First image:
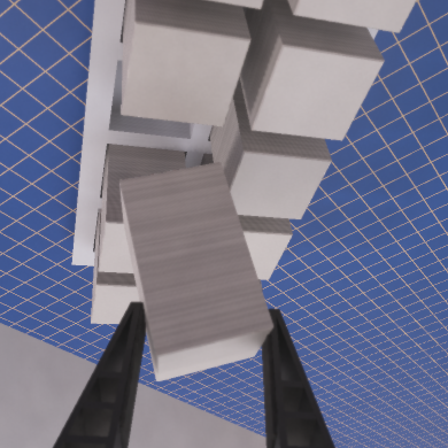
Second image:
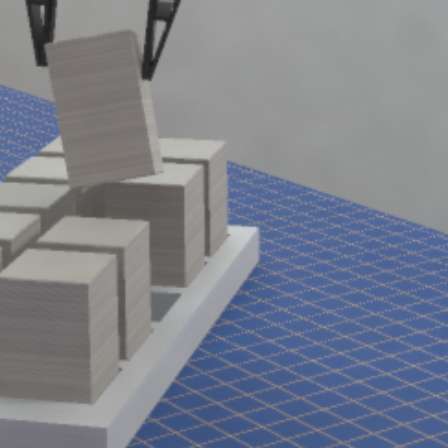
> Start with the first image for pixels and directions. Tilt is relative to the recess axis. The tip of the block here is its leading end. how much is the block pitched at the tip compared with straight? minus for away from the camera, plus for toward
+13°
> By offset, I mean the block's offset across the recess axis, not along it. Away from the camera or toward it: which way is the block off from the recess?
away
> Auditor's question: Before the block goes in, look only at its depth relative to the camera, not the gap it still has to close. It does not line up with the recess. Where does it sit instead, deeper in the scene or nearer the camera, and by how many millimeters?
Deeper in the scene, 0.9 mm
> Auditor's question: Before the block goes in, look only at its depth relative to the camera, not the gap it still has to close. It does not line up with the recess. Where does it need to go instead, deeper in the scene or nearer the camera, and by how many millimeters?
Nearer the camera, 0.9 mm
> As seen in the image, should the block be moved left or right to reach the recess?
Left
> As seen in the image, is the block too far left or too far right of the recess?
Too far right
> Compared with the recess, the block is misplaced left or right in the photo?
Right
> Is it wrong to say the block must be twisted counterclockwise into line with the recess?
Yes
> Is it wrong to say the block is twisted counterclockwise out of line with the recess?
No
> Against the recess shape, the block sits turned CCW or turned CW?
CCW
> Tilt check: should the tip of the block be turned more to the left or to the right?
right
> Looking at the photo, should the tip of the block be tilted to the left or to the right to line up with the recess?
To the right.
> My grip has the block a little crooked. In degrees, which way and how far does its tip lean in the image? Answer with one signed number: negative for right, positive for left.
10°
